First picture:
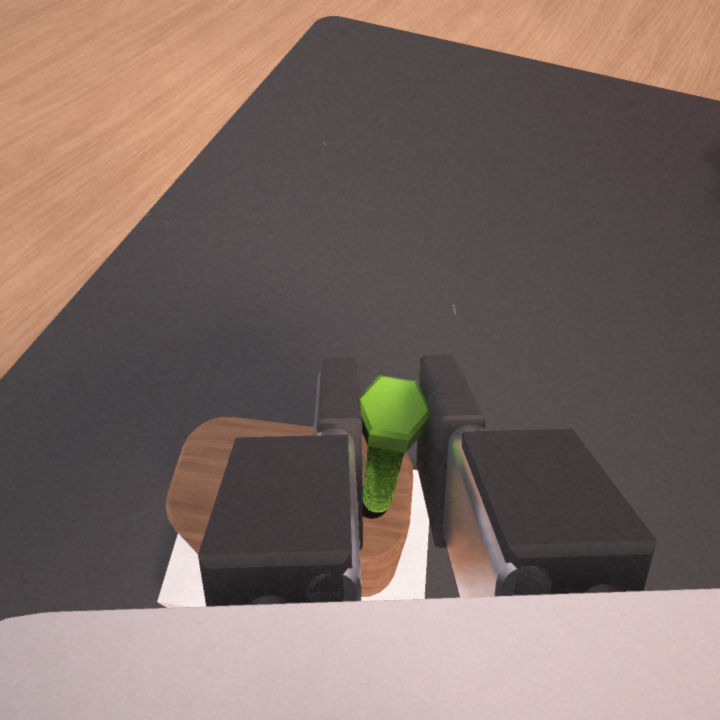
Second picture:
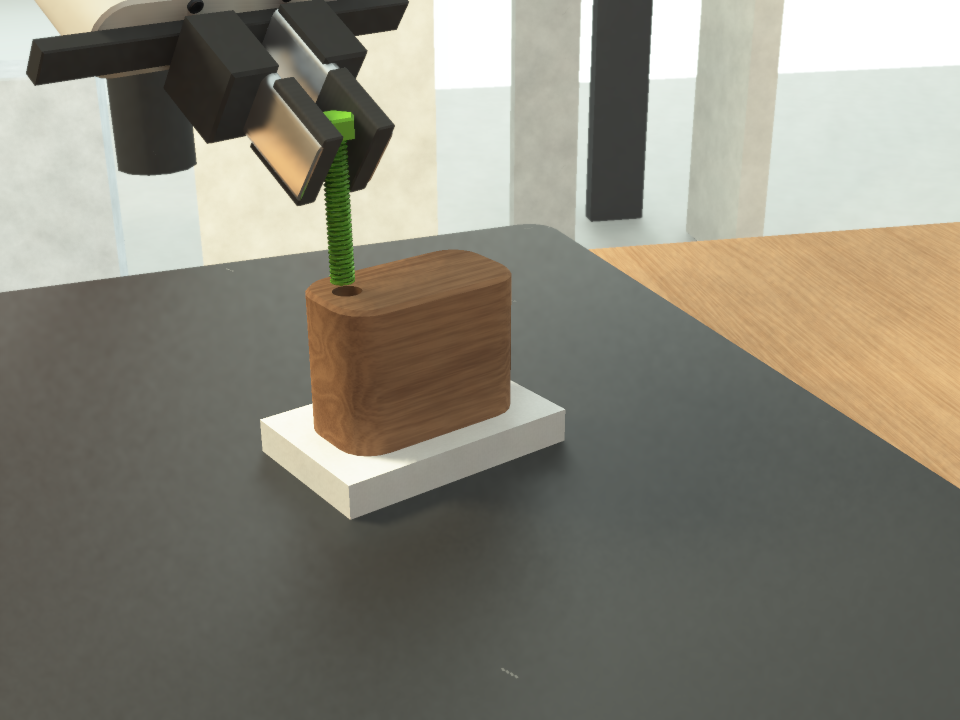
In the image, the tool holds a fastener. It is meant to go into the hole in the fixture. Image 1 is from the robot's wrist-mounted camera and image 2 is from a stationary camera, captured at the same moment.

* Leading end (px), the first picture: (377, 498)
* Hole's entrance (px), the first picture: (371, 501)
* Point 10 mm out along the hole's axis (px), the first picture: (373, 488)
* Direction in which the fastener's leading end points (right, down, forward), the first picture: [-0.03, 0.54, 0.84]
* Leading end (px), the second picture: (342, 281)
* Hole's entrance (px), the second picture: (347, 291)
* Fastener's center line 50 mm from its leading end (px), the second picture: (332, 120)
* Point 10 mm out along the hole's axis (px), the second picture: (345, 260)
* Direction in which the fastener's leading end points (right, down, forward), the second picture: [0.01, 0.91, 0.41]
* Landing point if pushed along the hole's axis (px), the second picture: (343, 292)
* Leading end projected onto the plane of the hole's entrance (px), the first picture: (376, 502)

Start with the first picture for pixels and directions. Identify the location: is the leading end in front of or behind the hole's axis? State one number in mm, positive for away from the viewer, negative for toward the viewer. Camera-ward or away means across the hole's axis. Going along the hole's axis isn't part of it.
-0.1

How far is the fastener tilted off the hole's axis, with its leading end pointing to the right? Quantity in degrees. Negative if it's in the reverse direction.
-1

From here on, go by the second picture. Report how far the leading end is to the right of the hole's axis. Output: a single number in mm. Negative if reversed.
-1.2

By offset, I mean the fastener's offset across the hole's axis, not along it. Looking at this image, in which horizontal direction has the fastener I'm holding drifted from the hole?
To the left.
